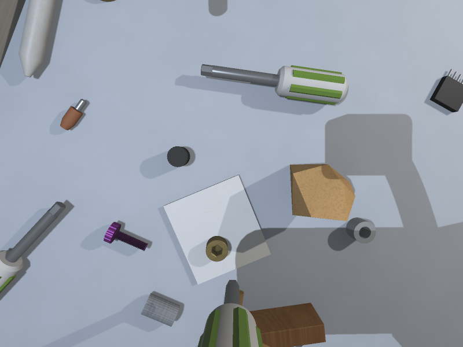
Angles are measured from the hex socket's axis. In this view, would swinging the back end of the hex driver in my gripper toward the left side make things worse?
Yes
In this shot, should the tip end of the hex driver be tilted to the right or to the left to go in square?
It should be tilted to the left.
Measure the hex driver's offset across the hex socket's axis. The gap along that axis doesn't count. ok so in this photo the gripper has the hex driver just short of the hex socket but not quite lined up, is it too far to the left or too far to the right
too far to the right
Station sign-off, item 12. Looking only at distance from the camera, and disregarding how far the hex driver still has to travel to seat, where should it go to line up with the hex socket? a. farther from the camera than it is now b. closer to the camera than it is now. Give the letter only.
b
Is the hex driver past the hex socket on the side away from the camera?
Yes
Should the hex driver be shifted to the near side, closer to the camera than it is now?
Yes
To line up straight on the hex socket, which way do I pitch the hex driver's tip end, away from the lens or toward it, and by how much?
Toward the lens, 11°
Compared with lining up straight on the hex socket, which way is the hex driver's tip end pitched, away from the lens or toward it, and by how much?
Away from the lens, 11°
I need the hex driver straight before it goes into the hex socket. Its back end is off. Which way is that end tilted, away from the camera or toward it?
Toward the camera.
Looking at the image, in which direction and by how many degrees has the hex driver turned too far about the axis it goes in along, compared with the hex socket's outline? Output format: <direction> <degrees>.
clockwise 23
